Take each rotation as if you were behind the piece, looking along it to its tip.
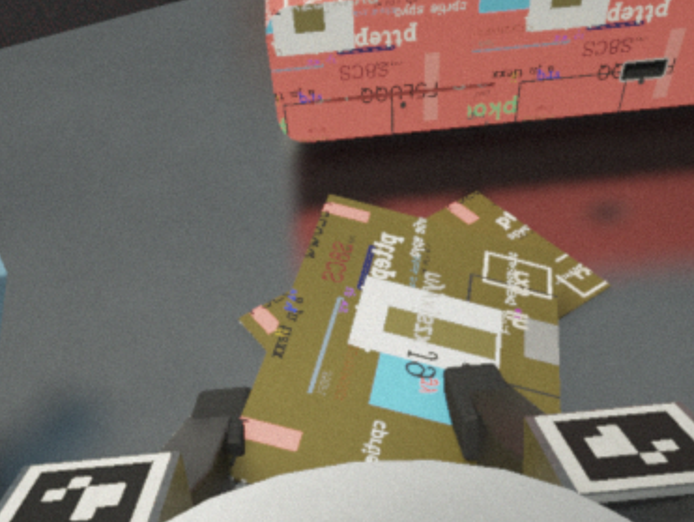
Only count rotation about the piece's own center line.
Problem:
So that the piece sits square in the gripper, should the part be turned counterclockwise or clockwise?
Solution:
Counterclockwise
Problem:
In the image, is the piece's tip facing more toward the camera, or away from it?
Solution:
Away
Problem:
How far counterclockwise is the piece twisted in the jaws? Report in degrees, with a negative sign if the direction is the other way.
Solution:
-15
